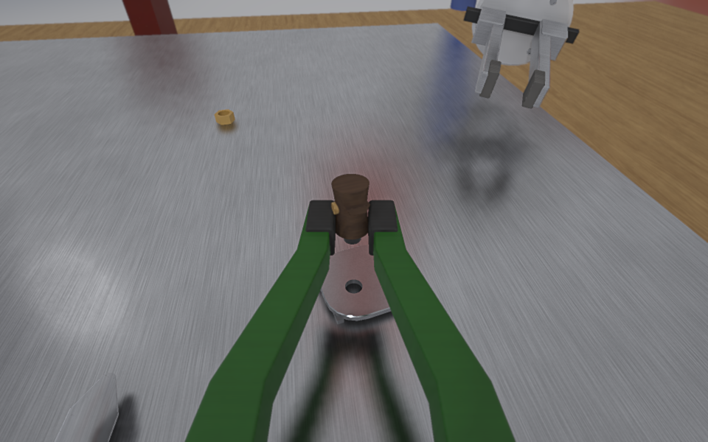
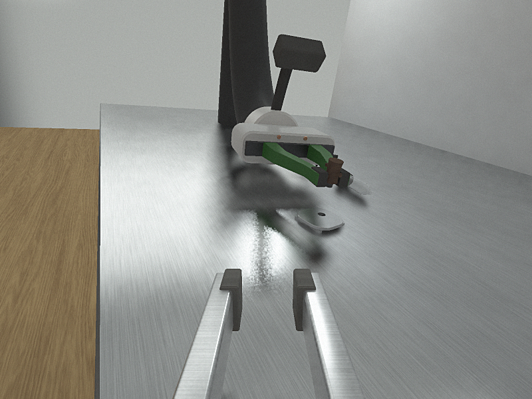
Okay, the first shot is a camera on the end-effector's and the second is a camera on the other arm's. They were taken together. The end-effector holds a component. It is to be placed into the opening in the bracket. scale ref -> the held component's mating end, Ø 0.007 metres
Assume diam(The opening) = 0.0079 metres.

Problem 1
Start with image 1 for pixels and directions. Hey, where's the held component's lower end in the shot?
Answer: (352,239)
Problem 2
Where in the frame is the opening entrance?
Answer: (353,286)
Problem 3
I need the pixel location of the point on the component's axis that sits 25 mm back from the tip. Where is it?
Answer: (350,184)
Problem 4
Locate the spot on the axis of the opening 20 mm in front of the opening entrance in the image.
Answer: (353,256)
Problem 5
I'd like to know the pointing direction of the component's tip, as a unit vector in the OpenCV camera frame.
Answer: [0.03, 0.80, 0.60]
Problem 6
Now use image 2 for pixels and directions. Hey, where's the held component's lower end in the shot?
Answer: (328,186)
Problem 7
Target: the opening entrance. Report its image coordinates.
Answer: (321,214)
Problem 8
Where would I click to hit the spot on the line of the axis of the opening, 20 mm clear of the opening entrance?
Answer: (325,195)
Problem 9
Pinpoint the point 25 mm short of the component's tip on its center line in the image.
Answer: (336,161)
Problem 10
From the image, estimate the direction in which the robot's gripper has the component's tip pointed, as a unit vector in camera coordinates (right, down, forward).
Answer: [-0.17, 0.87, 0.47]
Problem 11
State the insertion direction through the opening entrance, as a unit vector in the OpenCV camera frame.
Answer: [-0.12, 0.91, 0.40]
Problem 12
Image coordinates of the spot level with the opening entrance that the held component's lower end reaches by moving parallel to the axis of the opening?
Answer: (322,214)
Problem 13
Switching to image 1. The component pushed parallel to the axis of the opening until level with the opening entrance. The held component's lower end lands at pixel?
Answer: (352,285)
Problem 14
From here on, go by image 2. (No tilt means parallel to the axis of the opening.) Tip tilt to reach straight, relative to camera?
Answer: 4° toward the camera.
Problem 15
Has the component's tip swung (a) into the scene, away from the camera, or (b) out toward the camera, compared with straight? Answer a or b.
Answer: a
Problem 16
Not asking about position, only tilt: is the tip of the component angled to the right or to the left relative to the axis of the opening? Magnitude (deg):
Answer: left, 4 degrees
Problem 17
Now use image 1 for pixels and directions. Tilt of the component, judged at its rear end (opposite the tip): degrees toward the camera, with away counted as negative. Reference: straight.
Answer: -5°
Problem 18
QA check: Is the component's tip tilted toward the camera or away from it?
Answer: The tip is tilted 5° toward the camera.
